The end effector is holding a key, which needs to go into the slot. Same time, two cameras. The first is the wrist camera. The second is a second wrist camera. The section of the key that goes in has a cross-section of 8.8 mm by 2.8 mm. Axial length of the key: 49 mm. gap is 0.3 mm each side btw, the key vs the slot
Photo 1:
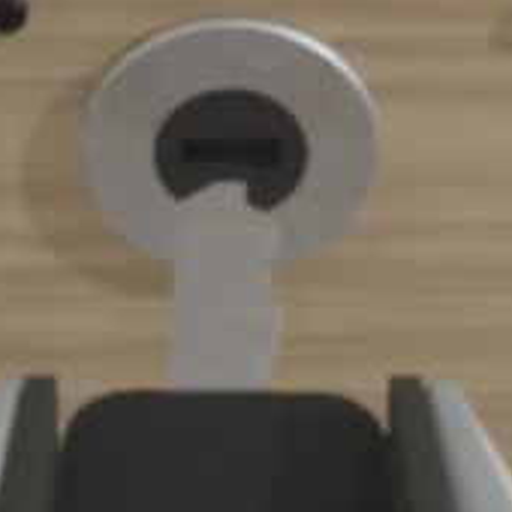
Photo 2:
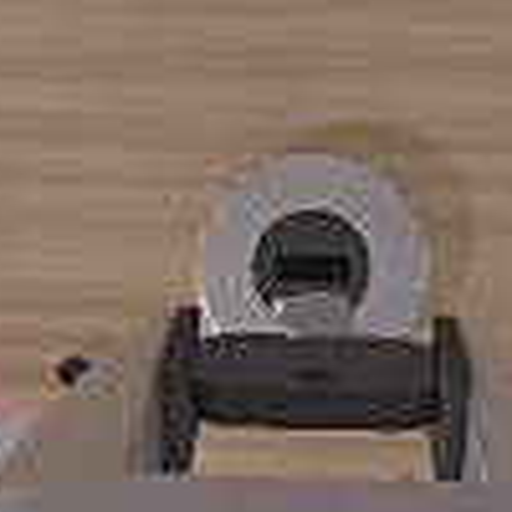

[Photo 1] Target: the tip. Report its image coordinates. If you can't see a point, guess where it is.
(230, 195)
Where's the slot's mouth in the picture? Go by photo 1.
(230, 154)
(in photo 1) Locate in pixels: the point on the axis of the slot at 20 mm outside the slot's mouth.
(231, 292)
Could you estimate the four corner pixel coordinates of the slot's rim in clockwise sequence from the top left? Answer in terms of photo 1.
(180, 139), (280, 139), (280, 170), (181, 170)
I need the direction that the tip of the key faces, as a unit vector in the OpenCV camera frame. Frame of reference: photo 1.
[0.02, -0.39, 0.92]
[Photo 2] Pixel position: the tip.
(310, 303)
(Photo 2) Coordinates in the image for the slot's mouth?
(311, 268)
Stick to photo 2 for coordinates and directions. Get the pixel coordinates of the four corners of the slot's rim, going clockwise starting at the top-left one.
(273, 253), (350, 255), (349, 283), (273, 281)
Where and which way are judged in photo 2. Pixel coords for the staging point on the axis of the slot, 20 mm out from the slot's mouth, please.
(310, 298)
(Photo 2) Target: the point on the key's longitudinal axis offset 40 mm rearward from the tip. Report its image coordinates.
(315, 385)
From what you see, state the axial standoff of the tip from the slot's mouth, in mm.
10.0 mm
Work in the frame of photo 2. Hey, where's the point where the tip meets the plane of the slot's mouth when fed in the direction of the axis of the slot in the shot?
(311, 288)
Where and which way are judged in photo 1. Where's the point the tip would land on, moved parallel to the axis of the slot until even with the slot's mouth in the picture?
(230, 132)
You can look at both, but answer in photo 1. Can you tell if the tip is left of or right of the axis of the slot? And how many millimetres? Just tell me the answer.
0.0 mm
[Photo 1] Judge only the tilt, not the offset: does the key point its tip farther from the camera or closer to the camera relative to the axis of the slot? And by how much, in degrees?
0°
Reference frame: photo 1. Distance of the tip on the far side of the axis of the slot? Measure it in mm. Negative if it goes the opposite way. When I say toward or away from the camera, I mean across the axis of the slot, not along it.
-2.5
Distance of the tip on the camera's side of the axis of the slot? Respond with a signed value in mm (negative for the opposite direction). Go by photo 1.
2.5
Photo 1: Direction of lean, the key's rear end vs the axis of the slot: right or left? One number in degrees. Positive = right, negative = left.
-1
